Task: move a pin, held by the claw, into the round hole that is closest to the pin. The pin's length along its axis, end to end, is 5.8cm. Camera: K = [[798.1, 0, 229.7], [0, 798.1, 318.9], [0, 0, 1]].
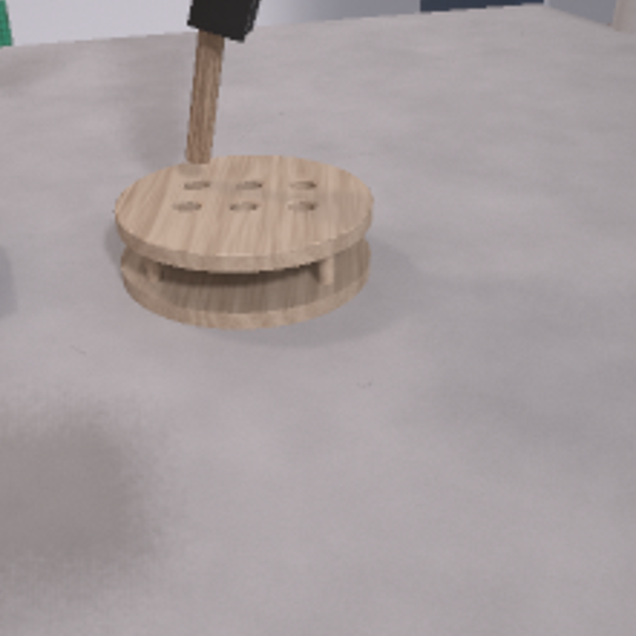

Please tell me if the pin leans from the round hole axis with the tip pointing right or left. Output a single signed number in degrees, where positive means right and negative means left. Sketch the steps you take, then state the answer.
Tip at (197, 159)
30 mm back along its center line: (207, 72)
If it were straight, that would be at (192, 71)
The difference has a component of 15.1 px right
At about 3.08 px/mm, that's 15.1 / 3.08 = 4.9 mm
Its top leans asin(4.9 / 30) = 9° that way, so its tip points left
Answer: -9
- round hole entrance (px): (195, 184)
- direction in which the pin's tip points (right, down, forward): [-0.12, 0.83, 0.54]
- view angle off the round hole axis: 69 degrees
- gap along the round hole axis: 8.2 mm
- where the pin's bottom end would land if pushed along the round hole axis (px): (199, 182)
